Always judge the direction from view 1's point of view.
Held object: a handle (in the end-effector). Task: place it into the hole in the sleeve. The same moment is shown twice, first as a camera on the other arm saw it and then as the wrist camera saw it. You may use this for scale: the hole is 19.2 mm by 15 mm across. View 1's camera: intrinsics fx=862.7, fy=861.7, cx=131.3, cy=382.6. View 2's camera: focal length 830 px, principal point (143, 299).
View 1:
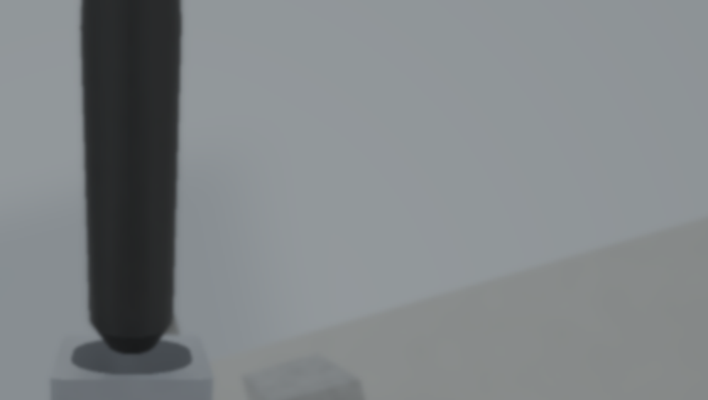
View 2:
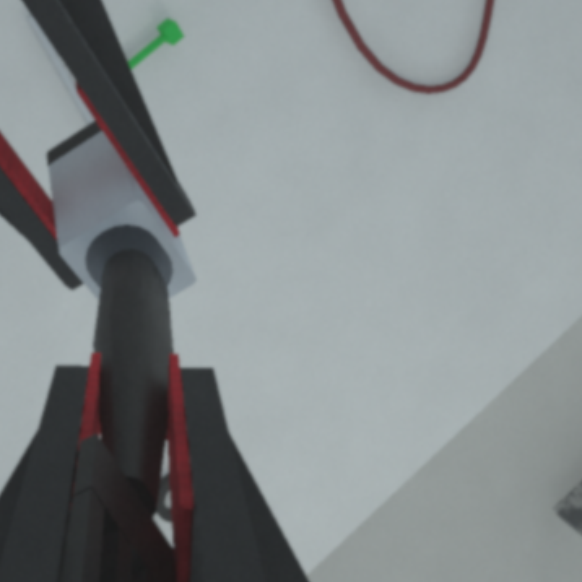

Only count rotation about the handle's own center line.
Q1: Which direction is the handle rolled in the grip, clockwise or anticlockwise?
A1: anticlockwise
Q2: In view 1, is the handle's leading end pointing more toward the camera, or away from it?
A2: away
